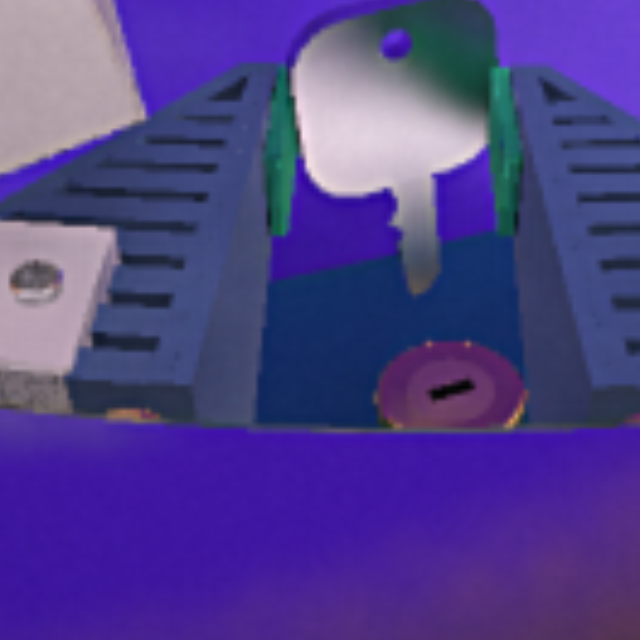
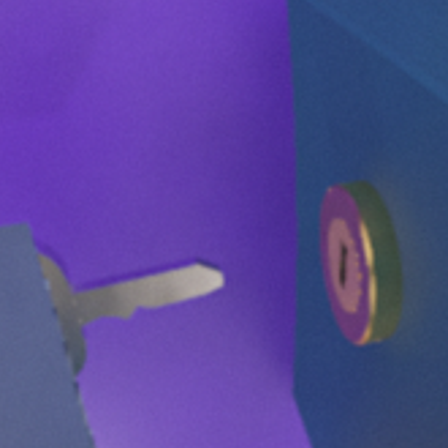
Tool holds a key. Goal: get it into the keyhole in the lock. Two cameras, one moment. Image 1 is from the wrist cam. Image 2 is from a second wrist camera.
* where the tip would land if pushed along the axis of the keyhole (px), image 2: (326, 256)
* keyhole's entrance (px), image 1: (451, 390)
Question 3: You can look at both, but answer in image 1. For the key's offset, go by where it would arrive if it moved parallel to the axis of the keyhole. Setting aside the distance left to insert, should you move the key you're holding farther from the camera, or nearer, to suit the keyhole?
Nearer
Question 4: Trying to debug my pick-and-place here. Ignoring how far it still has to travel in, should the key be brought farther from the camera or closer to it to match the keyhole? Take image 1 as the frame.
Closer
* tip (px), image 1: (417, 287)
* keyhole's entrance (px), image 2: (343, 265)
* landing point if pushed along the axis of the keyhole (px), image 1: (415, 363)
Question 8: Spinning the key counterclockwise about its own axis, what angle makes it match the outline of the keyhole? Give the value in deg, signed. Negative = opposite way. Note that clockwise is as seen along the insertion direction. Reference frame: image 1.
0
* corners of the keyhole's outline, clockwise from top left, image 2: (341, 238), (347, 248), (345, 291), (339, 281)
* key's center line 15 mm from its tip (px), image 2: (116, 299)
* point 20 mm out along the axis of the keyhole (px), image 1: (456, 292)
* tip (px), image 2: (220, 274)
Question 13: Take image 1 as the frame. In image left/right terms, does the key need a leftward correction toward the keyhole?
No
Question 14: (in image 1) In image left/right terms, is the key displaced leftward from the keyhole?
Yes
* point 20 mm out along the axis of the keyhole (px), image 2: (198, 291)
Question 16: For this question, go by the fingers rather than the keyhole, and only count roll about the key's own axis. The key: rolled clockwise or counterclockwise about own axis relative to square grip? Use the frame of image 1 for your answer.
counterclockwise
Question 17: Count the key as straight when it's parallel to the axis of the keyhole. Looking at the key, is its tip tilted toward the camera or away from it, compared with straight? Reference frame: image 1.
away
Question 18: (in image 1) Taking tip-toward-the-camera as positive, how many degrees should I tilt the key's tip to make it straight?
2 degrees
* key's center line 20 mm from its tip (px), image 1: (405, 178)
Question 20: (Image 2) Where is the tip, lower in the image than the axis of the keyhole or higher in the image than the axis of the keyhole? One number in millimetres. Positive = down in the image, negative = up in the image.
-2
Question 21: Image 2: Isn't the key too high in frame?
Yes
